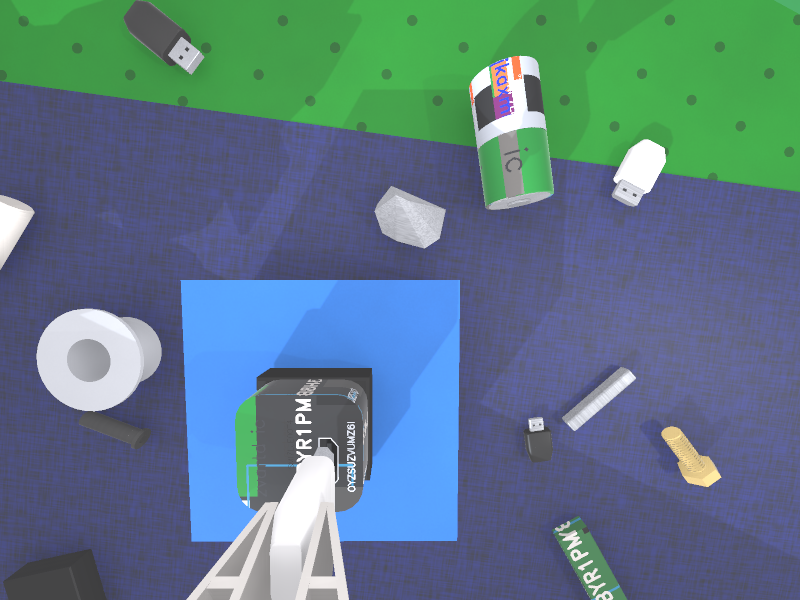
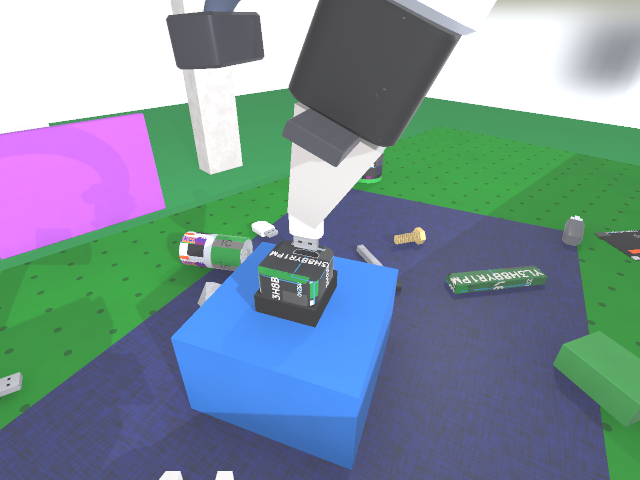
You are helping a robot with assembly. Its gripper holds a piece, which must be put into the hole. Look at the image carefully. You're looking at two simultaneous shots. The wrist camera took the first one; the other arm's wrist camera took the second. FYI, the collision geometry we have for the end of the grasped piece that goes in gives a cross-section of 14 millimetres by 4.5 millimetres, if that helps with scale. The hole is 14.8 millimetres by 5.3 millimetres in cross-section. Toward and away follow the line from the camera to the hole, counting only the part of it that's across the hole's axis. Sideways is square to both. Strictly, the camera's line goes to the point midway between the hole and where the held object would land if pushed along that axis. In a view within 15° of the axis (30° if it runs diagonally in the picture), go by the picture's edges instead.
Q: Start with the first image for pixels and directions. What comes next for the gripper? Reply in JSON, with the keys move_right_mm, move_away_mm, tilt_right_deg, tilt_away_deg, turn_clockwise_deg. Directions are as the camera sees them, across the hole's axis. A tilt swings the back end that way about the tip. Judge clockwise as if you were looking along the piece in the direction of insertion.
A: {"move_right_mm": -0.1, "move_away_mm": 0.2, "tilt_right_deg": 0, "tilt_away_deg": 0, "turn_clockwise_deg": 0}
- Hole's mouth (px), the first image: (328, 462)
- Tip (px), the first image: (326, 470)
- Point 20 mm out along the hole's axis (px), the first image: (310, 510)
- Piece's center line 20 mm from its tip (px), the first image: (305, 522)
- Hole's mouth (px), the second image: (306, 253)
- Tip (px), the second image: (306, 247)
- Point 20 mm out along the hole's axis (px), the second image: (306, 222)
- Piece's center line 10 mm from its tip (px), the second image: (306, 232)
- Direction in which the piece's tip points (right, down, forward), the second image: [0.01, 0.85, 0.52]
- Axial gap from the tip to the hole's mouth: 4.0 mm
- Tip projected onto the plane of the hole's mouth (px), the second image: (306, 252)
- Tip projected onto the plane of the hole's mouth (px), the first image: (329, 462)
